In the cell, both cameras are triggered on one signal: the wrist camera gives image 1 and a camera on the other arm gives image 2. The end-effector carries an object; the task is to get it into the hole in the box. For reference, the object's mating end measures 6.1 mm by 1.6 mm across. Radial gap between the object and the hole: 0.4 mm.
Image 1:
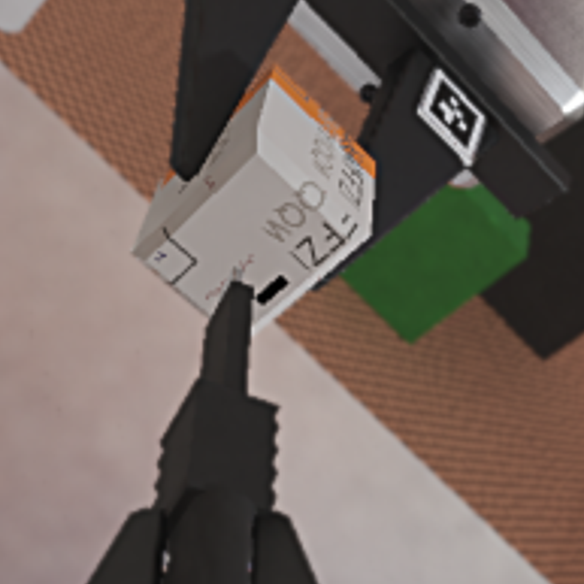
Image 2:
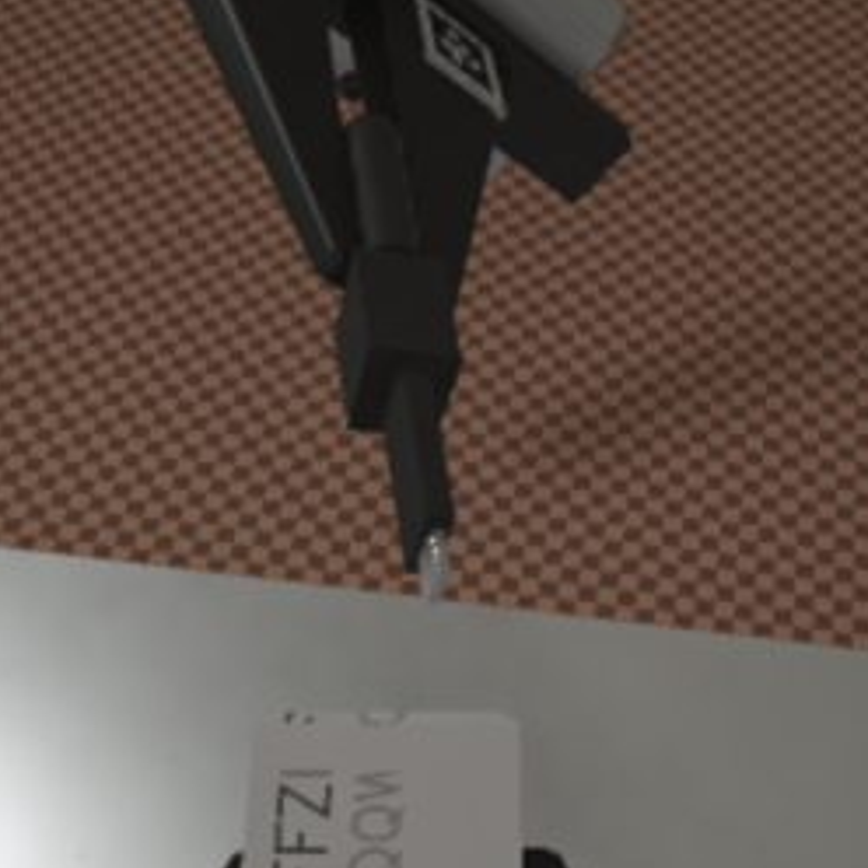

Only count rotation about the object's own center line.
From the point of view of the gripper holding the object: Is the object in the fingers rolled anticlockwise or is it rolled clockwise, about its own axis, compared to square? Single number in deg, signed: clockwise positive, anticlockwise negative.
25.3
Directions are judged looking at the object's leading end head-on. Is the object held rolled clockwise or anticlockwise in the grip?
Anticlockwise
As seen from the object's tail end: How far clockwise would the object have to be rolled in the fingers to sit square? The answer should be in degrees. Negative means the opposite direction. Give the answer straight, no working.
-25.3
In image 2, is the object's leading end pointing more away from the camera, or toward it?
Toward
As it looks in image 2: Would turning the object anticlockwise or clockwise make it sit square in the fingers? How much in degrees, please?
25.3 deg clockwise
